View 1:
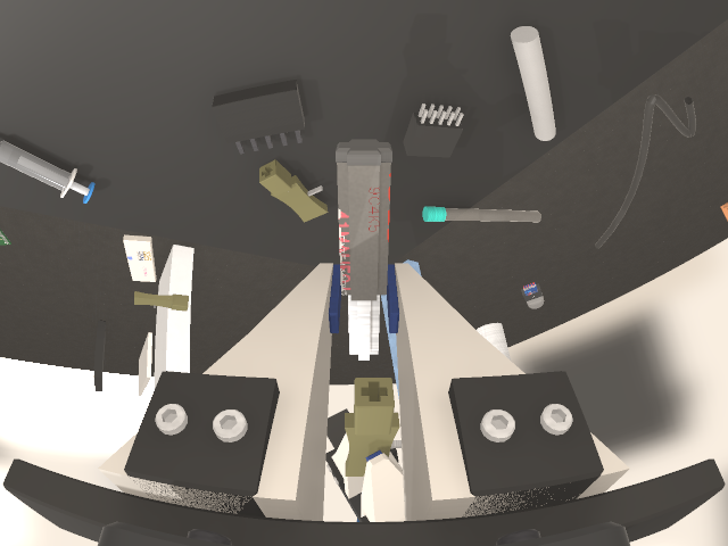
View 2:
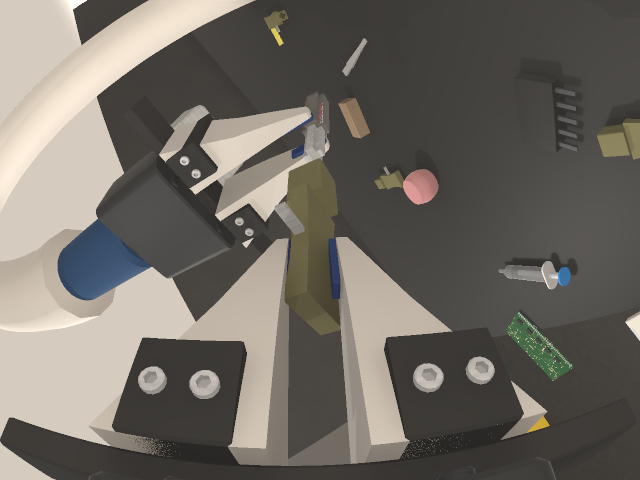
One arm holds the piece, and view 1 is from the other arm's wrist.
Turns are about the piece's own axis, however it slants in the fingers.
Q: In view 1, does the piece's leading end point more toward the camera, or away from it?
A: Toward
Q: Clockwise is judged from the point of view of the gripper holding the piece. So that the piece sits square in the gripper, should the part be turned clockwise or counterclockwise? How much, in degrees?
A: 27° clockwise
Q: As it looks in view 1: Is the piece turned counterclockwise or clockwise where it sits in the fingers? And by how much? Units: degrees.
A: 27° clockwise
